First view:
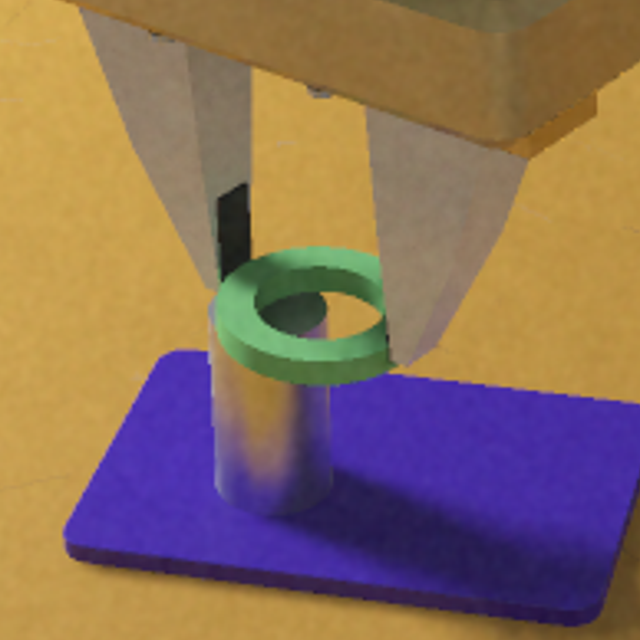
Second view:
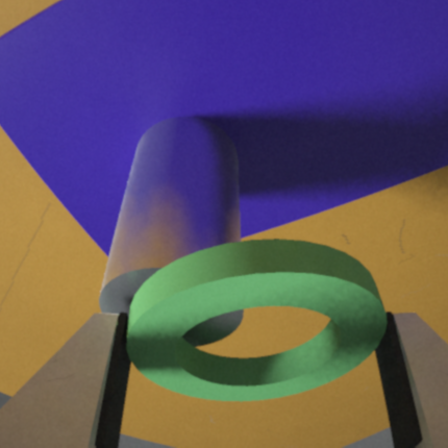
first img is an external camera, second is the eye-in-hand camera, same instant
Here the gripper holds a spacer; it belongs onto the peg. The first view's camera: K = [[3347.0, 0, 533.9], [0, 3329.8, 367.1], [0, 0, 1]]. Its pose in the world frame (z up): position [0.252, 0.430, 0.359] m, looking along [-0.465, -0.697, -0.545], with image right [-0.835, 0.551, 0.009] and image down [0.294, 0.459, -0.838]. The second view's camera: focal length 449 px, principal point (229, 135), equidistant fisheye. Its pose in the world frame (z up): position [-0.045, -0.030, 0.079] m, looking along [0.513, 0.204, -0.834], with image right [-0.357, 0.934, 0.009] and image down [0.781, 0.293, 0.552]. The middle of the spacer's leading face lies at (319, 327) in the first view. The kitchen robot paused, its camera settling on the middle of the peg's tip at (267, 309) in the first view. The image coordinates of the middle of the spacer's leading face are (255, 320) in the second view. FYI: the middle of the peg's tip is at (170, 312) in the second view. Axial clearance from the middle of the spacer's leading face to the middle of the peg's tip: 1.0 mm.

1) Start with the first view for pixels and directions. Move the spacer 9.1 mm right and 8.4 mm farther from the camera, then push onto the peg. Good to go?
No. That move goes the wrong way. Tilt the spacer's tail end 2° left, pivoting on its leading end. Move the spacer 9.1 mm left and 8.4 mm farther from the camera. Then push it straight on.
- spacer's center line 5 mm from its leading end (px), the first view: (320, 304)
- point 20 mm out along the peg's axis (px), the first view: (263, 213)
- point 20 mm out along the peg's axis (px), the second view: (160, 440)
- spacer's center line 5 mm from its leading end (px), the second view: (258, 350)
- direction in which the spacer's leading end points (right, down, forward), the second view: [-0.06, -0.55, 0.83]
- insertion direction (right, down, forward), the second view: [-0.01, -0.55, 0.83]
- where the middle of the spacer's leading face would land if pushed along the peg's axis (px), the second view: (254, 315)
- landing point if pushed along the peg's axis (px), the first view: (319, 332)
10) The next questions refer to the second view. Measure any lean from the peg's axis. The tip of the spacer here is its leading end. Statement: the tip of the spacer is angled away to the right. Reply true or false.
false
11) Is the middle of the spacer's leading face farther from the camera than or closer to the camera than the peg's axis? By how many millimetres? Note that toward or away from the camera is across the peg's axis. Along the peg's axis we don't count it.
farther, 0.1 mm
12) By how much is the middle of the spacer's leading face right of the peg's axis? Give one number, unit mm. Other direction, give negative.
+12.4
